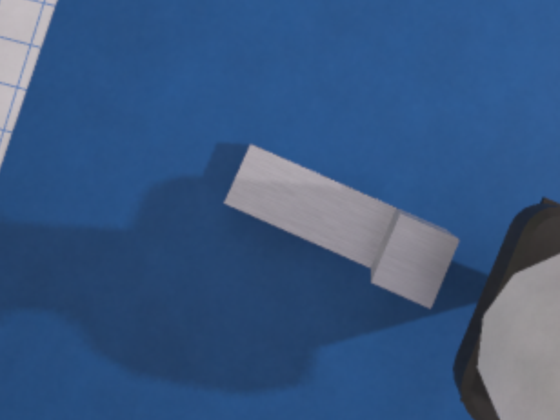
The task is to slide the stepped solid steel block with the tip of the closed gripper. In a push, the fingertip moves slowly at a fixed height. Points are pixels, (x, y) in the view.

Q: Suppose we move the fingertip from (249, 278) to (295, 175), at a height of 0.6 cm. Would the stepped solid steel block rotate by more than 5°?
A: Yes

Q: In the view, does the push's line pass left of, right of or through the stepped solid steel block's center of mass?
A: Left of it
